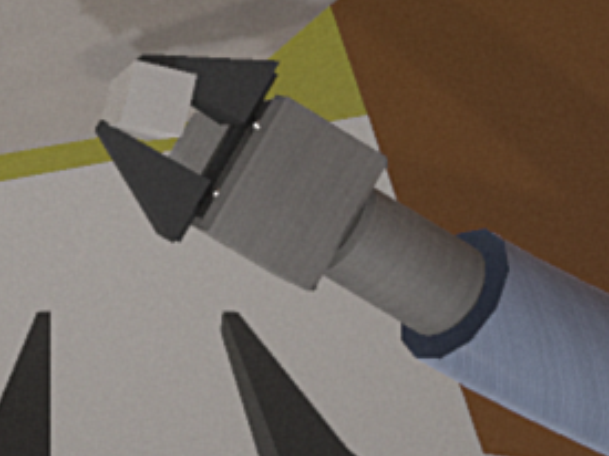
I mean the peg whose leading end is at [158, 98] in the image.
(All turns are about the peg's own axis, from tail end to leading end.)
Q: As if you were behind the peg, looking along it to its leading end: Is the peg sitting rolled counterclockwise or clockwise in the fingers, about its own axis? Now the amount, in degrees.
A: 17.3° clockwise
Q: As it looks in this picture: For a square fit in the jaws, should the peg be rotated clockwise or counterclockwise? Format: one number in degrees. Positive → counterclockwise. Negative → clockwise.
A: -17.3
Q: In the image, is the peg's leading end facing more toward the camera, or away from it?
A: toward
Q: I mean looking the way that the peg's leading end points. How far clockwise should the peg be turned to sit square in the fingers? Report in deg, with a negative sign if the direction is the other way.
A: -17.3
